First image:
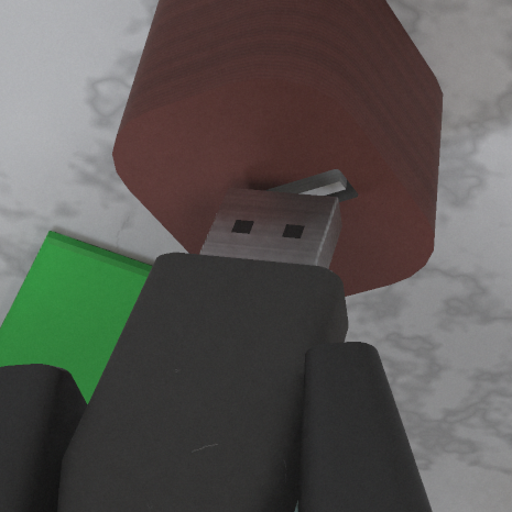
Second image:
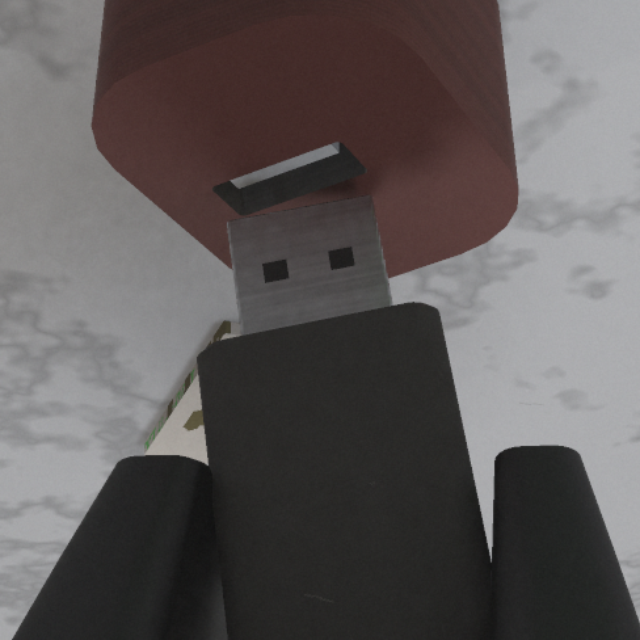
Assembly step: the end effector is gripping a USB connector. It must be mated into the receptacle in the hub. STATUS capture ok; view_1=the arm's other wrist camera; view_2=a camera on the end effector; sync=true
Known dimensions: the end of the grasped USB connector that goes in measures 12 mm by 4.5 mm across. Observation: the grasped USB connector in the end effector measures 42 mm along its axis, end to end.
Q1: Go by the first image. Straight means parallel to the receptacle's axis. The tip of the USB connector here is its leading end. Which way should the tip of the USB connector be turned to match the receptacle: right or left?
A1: Left
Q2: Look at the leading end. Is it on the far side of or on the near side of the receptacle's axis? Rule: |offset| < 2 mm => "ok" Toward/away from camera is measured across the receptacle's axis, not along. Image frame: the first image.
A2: ok
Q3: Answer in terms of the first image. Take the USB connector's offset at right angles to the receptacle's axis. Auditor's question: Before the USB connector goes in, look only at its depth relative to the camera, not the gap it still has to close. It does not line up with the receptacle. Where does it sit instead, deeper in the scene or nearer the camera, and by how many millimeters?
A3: Nearer the camera, 1.6 mm
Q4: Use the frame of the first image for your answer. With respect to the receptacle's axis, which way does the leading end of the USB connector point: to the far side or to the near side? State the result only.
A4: far side
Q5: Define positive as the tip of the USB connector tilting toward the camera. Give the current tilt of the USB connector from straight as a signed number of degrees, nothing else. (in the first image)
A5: -3
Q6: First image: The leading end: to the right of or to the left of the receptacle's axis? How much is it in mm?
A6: 1.3 mm left
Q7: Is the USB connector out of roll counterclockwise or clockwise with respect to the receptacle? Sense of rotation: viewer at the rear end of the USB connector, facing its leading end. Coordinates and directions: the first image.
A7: clockwise
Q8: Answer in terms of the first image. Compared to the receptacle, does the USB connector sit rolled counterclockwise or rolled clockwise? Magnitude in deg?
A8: 23° clockwise
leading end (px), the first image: [285, 206]
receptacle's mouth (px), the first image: [299, 197]
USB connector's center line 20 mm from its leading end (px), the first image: [229, 353]
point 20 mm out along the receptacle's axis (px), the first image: [273, 352]
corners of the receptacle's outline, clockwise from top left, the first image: [238, 198], [338, 168], [360, 196], [261, 225]
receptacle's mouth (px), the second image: [289, 179]
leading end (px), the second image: [302, 219]
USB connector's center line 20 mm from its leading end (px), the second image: [338, 437]
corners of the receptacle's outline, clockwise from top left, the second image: [209, 187], [340, 140], [369, 171], [241, 217]
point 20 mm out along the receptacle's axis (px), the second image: [288, 388]
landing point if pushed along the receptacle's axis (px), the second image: [302, 192]
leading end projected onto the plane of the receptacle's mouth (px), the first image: [289, 185]
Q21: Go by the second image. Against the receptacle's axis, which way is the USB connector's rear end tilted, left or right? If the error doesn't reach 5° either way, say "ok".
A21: right
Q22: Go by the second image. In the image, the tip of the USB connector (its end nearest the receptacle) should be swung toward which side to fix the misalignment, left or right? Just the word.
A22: right
